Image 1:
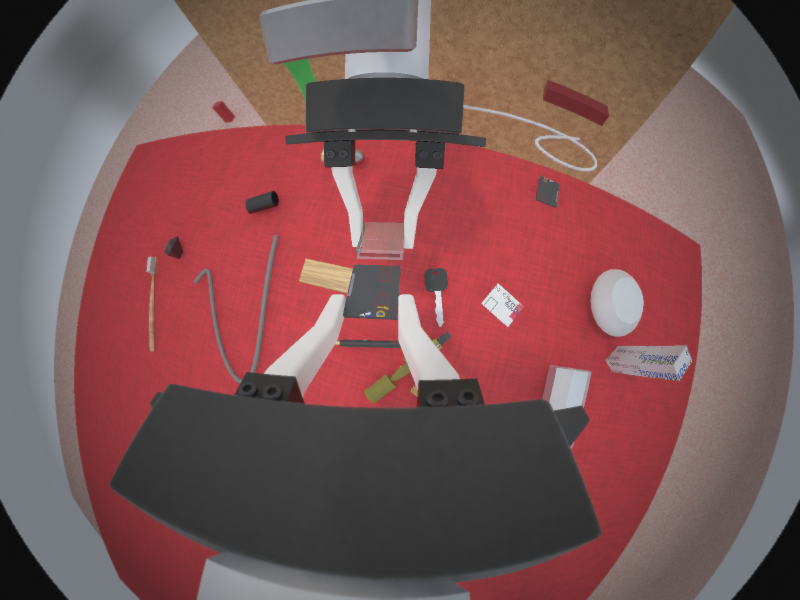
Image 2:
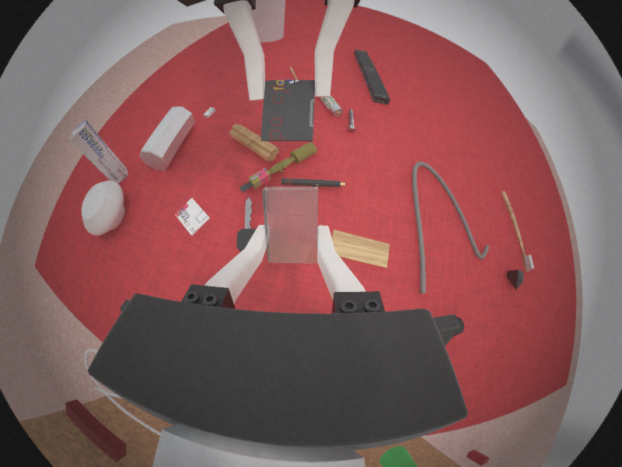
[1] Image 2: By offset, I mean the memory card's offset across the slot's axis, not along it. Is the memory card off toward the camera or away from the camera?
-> toward the camera

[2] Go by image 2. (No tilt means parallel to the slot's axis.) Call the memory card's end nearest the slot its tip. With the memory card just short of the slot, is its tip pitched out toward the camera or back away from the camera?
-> Out toward the camera

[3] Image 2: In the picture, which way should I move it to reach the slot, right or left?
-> right

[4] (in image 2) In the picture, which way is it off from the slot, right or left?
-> left

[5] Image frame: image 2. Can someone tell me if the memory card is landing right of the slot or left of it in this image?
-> It's landing left of it.

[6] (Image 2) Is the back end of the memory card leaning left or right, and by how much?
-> Right, 2.8°
